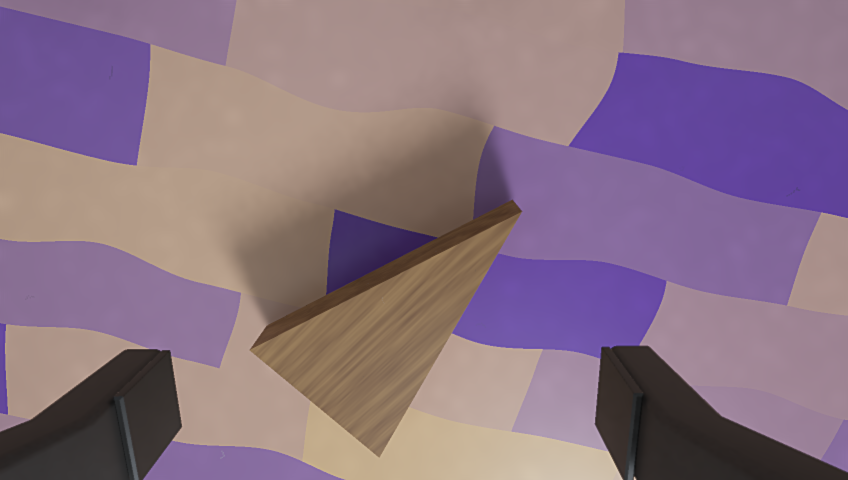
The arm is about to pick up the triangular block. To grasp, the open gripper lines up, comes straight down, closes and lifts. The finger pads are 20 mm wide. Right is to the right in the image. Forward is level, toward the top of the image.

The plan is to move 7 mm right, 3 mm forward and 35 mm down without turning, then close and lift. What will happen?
A finger catches its edge, and pushes it aside.
